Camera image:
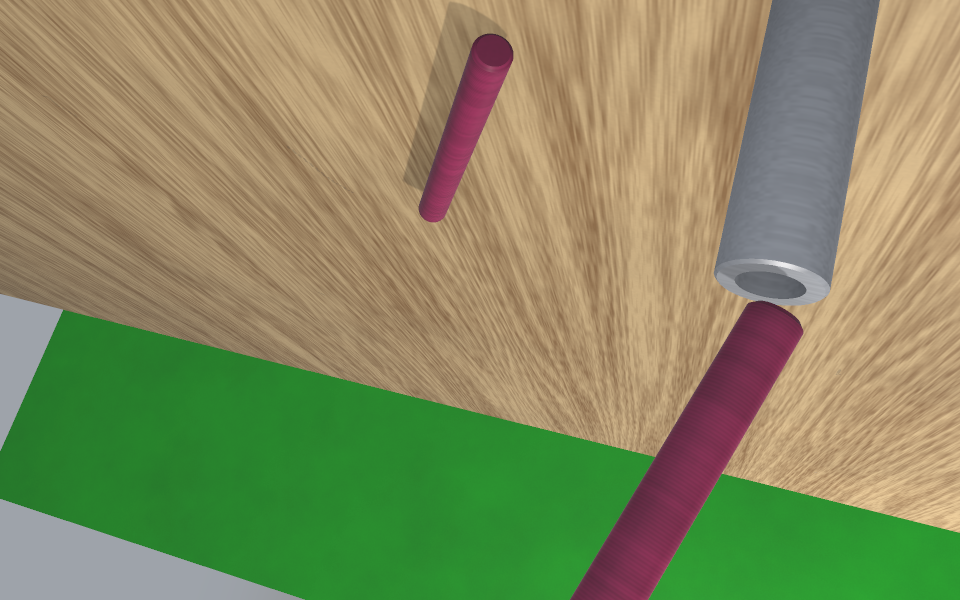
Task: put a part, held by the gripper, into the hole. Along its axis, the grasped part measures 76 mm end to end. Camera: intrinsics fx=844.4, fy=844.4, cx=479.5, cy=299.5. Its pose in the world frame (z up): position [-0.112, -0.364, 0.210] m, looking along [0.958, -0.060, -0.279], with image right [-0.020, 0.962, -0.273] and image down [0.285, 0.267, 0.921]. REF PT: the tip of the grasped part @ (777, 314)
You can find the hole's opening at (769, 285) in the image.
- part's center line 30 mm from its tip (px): (644, 538)
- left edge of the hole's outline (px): (734, 279)
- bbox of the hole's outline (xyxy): [734, 271, 806, 298]
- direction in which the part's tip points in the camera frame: [0.54, -0.82, 0.16]
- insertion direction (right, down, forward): [0.27, -0.92, 0.28]
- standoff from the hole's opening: 3 mm
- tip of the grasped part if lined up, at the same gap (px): (765, 306)
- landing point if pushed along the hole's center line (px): (781, 293)
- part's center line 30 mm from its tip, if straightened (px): (728, 576)
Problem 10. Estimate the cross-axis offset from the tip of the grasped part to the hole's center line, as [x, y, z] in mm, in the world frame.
[-1.5, -1.9, 0.0]
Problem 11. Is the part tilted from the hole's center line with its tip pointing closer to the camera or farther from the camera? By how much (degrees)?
closer, 0.6°
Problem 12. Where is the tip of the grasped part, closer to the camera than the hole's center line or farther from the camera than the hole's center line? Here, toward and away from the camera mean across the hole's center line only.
farther
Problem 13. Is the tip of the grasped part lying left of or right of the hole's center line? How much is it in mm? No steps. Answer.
right, 1 mm
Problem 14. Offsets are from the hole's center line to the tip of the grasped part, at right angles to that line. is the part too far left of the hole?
no
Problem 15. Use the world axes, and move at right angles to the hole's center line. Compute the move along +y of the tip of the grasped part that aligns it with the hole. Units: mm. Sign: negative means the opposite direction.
-2
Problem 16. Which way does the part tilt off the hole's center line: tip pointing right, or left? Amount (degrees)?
right, 18.0°
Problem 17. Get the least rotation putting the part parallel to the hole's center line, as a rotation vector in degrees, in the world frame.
[-17, -6, 0]
